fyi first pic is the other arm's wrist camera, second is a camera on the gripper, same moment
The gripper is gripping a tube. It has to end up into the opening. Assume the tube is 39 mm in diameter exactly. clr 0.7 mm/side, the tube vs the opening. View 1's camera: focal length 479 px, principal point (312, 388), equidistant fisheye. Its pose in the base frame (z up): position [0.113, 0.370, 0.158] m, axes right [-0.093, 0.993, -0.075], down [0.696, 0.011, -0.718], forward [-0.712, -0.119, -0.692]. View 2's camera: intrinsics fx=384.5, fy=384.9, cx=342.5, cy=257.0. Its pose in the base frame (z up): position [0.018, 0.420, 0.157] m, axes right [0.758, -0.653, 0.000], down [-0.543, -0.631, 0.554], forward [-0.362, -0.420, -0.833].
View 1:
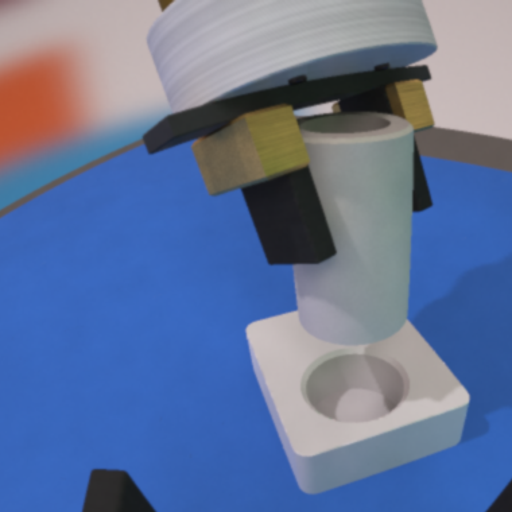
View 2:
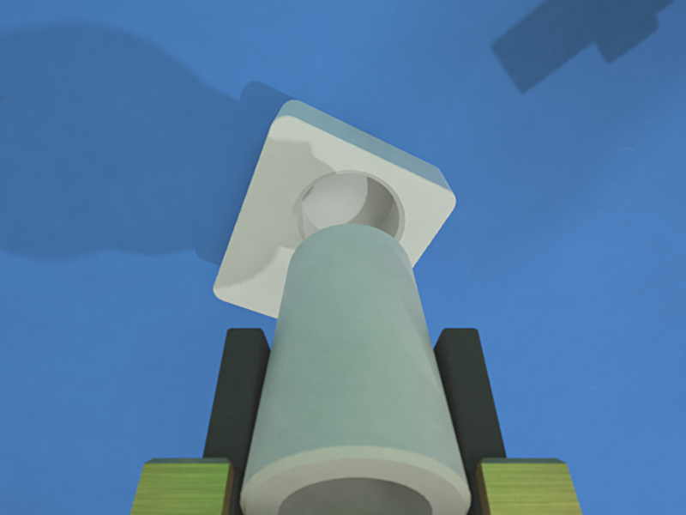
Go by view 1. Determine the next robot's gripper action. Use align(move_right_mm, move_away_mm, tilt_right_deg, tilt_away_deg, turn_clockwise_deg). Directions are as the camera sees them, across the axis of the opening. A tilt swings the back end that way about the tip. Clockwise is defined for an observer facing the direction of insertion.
align(0.1, 0.0, 0, 0, 0)
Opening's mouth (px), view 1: (355, 382)
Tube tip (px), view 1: (353, 311)
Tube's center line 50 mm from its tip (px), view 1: (347, 177)
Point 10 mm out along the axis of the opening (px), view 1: (354, 363)
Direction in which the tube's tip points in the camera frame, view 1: [0.08, 0.72, 0.69]
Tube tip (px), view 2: (349, 278)
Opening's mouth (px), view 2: (348, 224)
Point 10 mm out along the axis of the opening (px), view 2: (348, 237)
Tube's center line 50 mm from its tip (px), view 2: (353, 423)
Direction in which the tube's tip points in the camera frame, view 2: [0.00, -0.56, 0.83]
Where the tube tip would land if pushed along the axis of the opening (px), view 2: (348, 224)
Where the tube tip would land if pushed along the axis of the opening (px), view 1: (354, 382)
